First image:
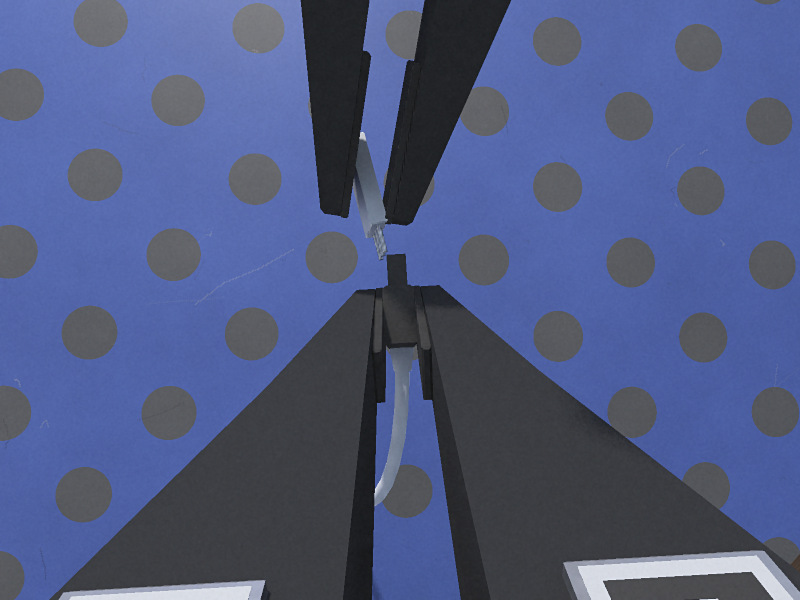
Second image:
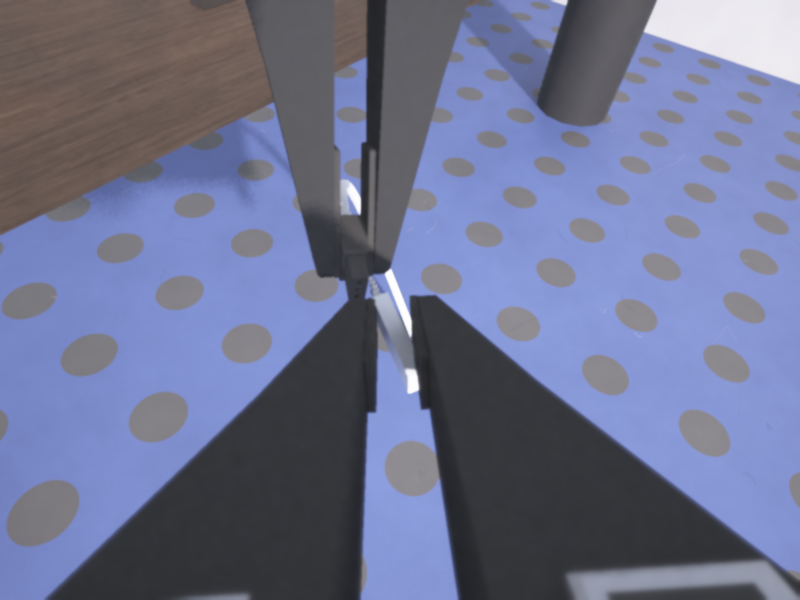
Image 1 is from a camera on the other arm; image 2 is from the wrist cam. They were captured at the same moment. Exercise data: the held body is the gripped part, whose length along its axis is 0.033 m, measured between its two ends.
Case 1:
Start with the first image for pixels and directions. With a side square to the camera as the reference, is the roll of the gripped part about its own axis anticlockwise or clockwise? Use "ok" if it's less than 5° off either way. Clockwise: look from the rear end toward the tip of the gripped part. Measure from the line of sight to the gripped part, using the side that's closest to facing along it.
Anticlockwise
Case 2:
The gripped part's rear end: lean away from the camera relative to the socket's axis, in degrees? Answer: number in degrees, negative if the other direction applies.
0
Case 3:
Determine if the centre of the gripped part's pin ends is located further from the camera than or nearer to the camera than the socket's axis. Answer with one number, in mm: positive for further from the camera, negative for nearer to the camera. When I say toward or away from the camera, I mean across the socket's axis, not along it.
-3.0
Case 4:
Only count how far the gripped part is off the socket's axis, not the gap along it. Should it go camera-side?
No.
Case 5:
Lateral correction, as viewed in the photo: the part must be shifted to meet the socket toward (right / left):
Right
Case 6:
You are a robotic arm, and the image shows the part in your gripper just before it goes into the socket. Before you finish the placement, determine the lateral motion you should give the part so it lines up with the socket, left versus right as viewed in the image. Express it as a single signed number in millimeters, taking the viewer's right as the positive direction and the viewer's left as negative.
+3.4 mm
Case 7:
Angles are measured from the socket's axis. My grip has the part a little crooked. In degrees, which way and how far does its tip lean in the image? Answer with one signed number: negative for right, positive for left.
-11°
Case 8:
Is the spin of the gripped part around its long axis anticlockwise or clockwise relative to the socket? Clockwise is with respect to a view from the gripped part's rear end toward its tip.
Anticlockwise
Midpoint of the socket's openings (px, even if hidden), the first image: (396, 259)
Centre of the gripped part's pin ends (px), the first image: (383, 255)
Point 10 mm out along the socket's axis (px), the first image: (394, 223)
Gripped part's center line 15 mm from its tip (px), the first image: (369, 203)
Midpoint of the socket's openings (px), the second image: (358, 290)
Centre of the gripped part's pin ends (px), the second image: (371, 284)
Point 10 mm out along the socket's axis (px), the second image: (364, 318)
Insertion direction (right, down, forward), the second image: [-0.20, -0.83, 0.52]
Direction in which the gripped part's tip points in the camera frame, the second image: [-0.39, -0.80, 0.46]
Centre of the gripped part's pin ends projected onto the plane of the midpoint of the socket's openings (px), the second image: (371, 283)
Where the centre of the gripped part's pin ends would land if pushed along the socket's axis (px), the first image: (383, 257)
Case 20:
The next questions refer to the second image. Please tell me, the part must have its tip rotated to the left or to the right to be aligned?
To the right.
